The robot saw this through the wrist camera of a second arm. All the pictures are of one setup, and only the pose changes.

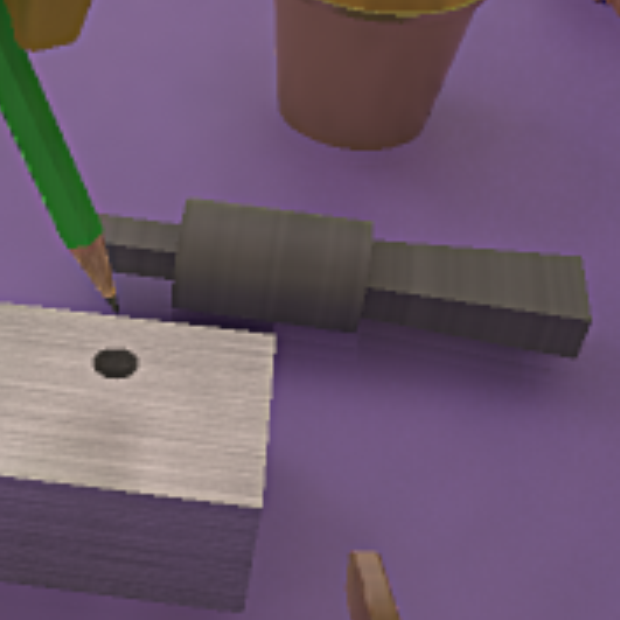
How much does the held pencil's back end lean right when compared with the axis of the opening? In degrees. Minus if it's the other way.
-20.7

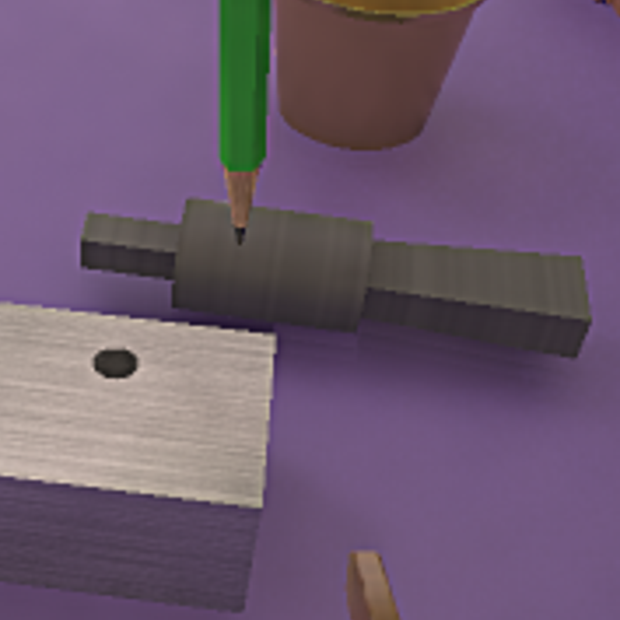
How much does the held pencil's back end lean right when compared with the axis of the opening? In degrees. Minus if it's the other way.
-4.7

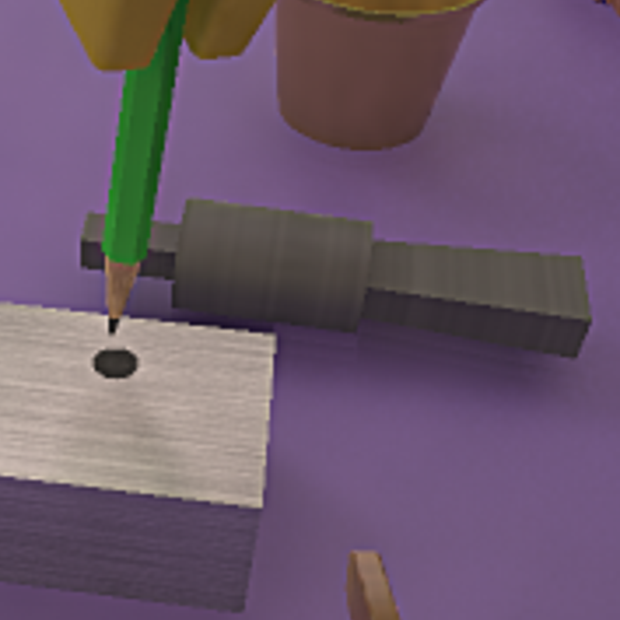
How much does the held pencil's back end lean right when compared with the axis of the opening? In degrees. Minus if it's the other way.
5.2

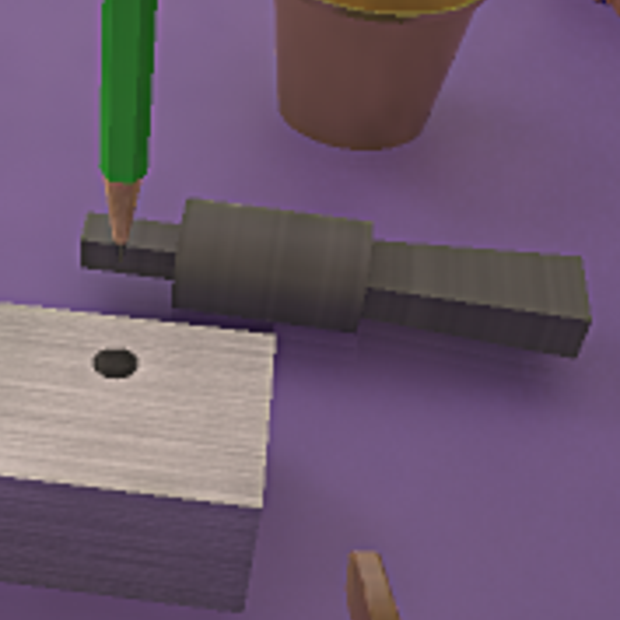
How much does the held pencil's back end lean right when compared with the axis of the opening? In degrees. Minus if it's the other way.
0.0
